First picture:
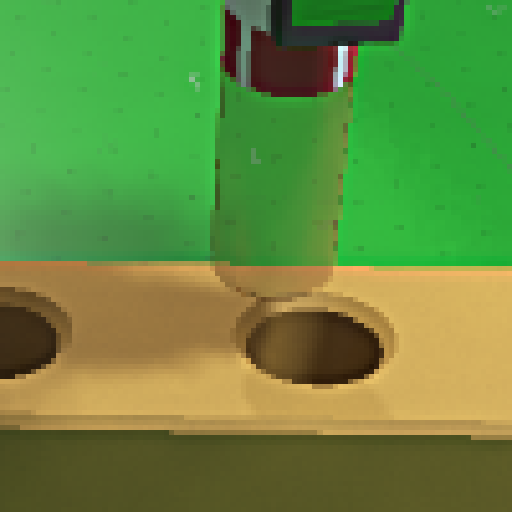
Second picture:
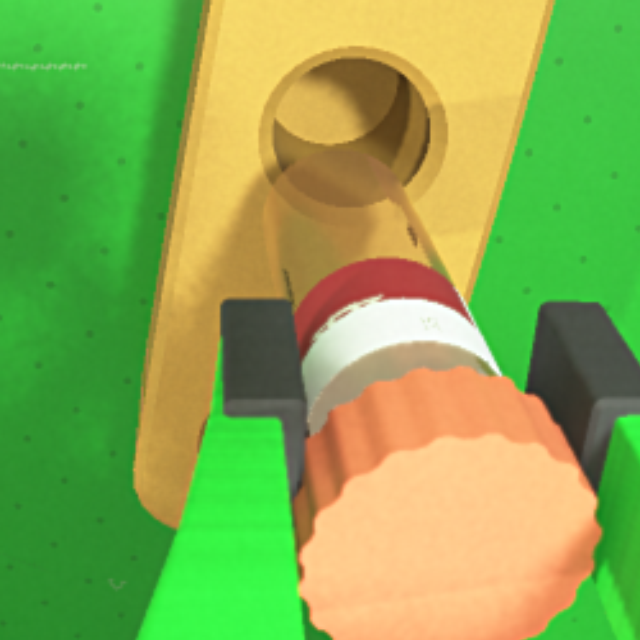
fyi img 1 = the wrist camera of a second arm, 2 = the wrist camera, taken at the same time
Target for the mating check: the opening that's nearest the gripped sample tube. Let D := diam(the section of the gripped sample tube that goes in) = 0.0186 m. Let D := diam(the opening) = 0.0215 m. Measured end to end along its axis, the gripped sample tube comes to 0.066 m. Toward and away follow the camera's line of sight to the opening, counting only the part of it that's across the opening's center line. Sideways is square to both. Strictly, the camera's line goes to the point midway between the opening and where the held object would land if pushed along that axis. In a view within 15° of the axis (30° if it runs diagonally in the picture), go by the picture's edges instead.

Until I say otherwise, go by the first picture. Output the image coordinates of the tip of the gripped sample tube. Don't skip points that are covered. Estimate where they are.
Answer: (272, 267)
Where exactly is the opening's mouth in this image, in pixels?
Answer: (315, 337)
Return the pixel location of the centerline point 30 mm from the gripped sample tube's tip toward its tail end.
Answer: (287, 80)
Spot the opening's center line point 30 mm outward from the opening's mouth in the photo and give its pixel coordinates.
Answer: (331, 156)
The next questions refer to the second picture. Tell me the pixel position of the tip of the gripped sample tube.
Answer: (335, 216)
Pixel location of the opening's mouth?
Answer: (354, 139)
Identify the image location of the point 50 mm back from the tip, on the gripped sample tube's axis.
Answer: (413, 440)
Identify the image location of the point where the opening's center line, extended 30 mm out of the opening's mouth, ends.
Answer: (388, 227)
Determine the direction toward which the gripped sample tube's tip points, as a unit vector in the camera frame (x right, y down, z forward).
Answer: [-0.03, -0.52, 0.85]
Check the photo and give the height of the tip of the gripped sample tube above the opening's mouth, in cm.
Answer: 1.06 cm
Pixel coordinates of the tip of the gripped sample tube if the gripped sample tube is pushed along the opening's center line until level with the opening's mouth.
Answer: (326, 186)
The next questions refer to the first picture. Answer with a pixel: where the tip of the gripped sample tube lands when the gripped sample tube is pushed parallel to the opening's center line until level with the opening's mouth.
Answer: (267, 328)
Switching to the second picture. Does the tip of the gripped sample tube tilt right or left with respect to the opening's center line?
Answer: left
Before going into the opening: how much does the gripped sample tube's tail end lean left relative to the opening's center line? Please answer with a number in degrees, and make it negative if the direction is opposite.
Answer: -2
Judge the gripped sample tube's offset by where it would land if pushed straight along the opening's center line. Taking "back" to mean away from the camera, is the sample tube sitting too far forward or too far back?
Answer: too far back
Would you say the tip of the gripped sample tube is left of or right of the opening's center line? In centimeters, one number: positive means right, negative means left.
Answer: -0.55
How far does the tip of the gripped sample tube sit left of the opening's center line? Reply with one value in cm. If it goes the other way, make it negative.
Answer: 0.55
